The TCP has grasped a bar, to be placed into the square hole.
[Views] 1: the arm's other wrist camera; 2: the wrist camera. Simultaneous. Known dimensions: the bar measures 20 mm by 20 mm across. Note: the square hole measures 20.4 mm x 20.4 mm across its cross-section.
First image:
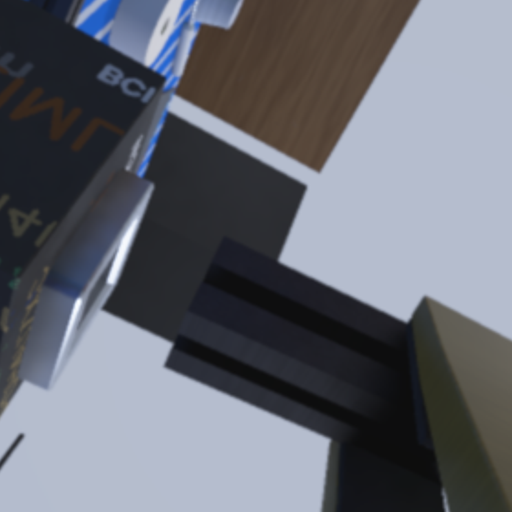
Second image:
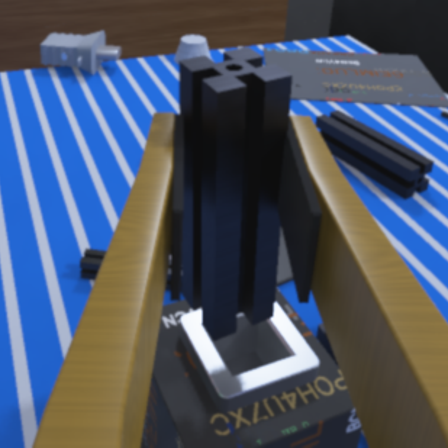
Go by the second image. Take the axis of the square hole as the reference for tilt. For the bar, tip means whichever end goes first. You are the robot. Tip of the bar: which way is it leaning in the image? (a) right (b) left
a
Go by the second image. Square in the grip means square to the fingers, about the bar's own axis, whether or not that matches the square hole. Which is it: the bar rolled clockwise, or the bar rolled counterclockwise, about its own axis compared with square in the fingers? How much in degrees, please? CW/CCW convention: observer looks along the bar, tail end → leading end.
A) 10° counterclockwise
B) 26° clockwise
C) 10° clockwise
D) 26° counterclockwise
D
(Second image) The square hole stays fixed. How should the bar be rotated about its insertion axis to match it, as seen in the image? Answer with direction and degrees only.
clockwise 3 degrees
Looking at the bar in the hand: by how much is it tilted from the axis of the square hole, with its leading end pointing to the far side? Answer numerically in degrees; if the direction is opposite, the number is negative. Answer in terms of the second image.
1
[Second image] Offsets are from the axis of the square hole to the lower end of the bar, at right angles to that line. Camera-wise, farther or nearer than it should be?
Nearer
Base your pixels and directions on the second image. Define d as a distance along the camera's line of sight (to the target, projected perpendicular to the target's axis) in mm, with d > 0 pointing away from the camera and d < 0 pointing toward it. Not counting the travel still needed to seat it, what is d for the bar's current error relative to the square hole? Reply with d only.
-4.2
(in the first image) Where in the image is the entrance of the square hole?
(102, 287)
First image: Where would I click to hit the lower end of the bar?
(193, 301)
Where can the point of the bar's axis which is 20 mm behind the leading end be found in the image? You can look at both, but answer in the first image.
(287, 344)
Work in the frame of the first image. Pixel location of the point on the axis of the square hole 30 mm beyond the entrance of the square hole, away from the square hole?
(241, 353)
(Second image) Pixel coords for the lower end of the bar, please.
(227, 305)
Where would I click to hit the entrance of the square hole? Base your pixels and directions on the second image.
(247, 338)
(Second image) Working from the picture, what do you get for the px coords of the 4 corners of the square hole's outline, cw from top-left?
(204, 324), (260, 307), (292, 353), (232, 374)
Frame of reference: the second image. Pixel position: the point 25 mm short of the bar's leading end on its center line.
(229, 239)
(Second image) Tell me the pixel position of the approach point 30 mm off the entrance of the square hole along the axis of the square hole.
(254, 264)
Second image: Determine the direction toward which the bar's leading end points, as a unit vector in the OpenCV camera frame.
[0.01, 0.89, 0.45]
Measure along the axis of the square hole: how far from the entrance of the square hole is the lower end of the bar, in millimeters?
16.8 mm
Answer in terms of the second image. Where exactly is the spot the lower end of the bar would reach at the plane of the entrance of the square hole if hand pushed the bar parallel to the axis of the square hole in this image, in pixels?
(223, 346)
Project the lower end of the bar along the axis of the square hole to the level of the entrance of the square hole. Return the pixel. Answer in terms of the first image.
(111, 262)
